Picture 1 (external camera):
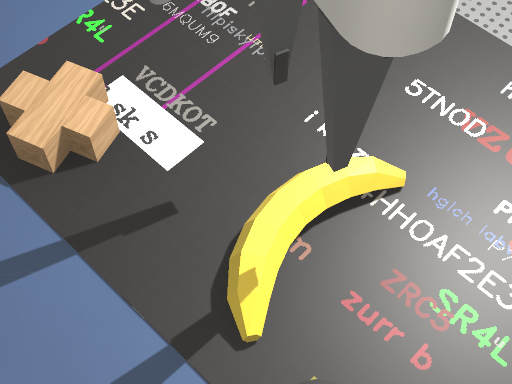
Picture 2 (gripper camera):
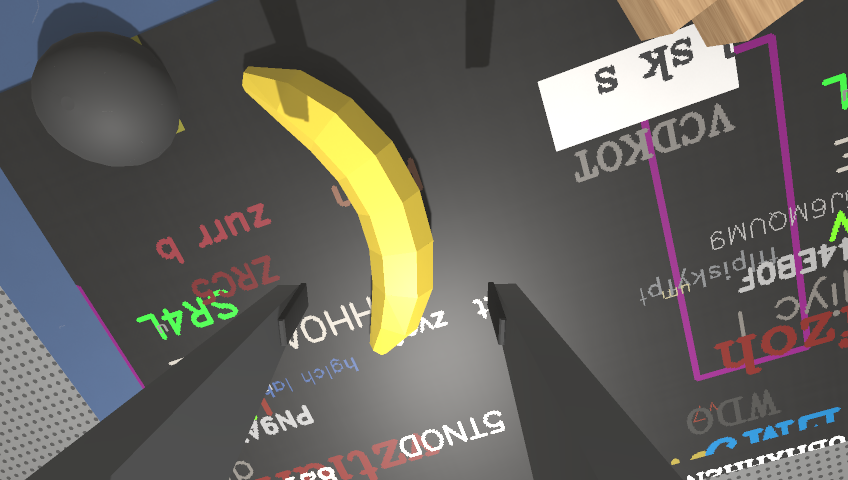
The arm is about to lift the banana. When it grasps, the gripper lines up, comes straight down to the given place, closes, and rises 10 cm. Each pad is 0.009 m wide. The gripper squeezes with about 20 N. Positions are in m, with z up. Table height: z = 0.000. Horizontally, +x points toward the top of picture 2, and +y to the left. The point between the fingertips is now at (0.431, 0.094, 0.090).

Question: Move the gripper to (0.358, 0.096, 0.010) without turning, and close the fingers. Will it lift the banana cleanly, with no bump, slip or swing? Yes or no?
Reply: No

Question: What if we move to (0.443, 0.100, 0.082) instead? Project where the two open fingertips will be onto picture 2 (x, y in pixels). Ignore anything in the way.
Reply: (291, 250) and (467, 250)

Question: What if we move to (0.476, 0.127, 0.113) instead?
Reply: (143, 171) and (377, 170)
